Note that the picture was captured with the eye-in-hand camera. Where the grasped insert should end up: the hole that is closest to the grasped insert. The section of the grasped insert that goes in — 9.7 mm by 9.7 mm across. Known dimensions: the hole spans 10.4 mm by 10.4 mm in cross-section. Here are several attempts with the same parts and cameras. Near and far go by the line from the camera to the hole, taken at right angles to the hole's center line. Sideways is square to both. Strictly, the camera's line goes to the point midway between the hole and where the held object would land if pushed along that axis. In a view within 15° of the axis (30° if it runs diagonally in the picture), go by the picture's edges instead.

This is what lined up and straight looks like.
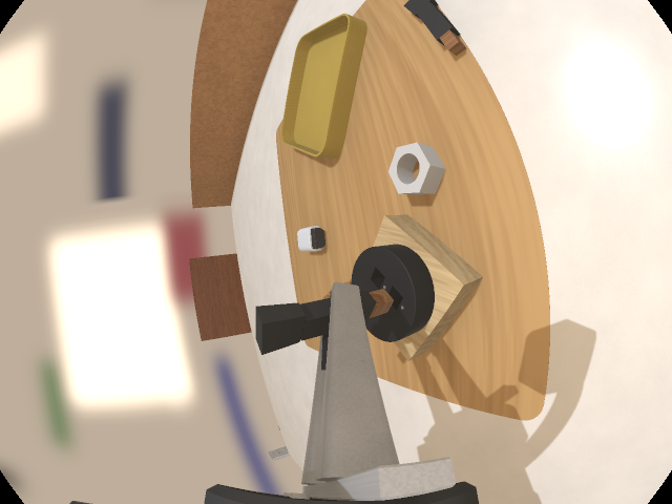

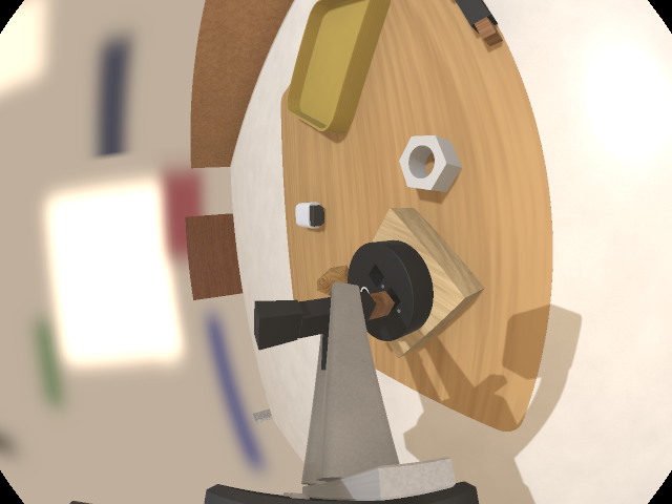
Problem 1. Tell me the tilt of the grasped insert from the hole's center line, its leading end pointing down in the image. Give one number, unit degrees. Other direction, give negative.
3
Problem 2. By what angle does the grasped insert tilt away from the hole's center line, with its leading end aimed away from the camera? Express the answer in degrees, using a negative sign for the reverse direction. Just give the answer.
-1
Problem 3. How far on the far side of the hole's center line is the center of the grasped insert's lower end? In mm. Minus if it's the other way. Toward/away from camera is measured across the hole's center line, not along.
1.8
